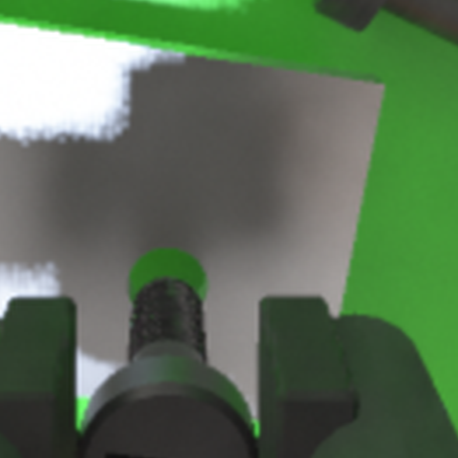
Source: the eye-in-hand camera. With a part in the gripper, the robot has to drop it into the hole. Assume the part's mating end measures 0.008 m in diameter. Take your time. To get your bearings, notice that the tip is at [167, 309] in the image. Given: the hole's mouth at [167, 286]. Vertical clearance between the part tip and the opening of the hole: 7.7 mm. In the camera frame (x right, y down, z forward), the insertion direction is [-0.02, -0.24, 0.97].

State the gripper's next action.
It's lined up and straight, so slide it straight in.
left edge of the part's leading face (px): [132, 309]
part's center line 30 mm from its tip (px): [167, 431]
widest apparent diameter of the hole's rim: 81 px
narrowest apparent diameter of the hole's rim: 76 px
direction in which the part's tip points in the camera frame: [-0.02, -0.24, 0.97]
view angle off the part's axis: 21°
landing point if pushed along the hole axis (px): [167, 286]
